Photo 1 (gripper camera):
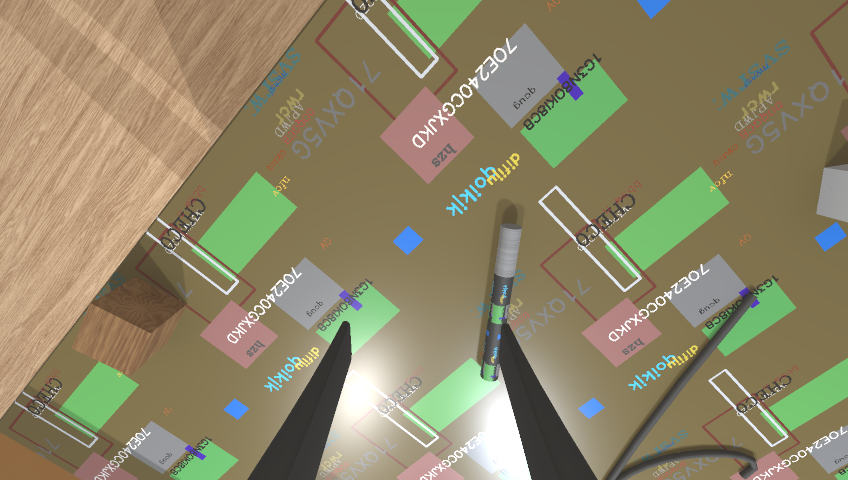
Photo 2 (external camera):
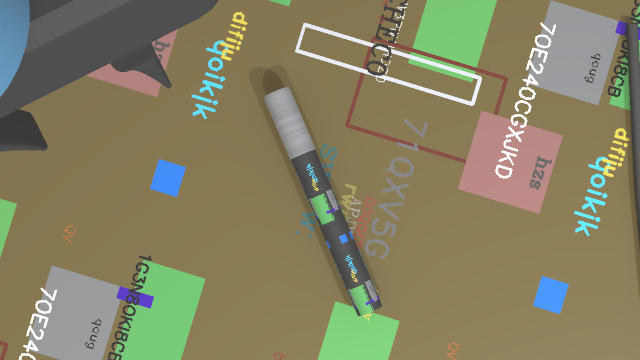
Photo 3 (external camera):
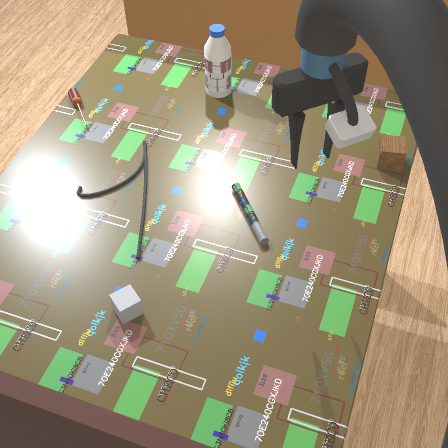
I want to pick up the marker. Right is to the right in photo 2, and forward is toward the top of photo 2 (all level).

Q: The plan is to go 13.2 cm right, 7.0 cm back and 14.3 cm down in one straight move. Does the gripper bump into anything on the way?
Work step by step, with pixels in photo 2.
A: Path of the gripper's tip: [99, 100] to [397, 252]
Height above the table: 17.9 cm to 3.5 cm
Nothing is in the way.
Answer: No.
